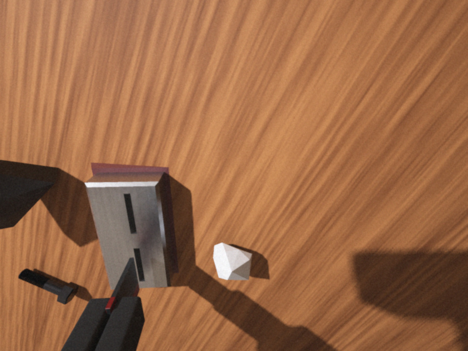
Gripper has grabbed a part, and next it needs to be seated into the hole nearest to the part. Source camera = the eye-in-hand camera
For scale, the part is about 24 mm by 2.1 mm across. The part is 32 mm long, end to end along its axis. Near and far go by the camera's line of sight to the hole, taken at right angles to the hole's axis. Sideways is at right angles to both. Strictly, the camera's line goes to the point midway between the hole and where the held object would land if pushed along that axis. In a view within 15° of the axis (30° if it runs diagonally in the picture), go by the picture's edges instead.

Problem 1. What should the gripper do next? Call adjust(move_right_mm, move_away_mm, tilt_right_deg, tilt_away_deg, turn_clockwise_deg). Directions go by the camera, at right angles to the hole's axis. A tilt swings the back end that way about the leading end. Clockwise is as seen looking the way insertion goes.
adjust(0.5, -0.2, 0, 0, 0)
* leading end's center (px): [135, 273]
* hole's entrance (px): [139, 265]
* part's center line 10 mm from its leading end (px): [129, 288]
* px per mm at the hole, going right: 1.7
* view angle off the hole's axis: 45°
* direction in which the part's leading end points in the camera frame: [-0.07, -0.37, 0.92]
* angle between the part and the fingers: 0°
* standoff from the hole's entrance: 6.7 mm
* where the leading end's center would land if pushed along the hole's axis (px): [138, 265]
